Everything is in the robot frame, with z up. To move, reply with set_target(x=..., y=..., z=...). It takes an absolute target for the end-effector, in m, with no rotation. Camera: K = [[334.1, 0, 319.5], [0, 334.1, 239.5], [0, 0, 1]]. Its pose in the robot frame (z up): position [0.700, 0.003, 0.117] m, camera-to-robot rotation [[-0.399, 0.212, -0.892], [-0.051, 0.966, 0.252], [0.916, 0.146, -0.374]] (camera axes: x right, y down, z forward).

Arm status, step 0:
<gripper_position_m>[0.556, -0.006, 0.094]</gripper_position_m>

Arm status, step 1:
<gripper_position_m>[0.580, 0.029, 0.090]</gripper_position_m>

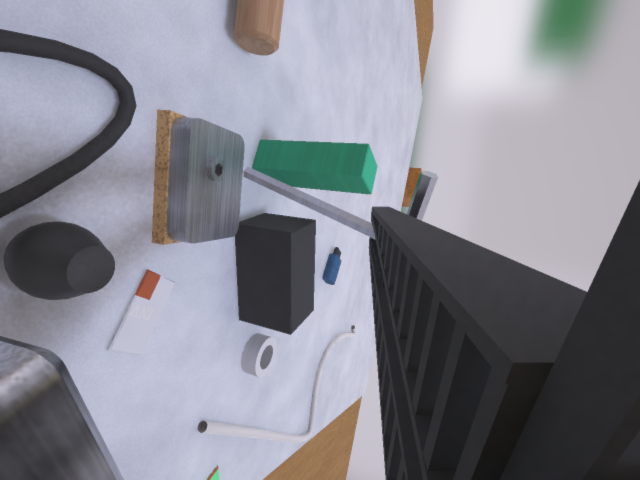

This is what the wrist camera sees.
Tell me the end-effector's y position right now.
0.029
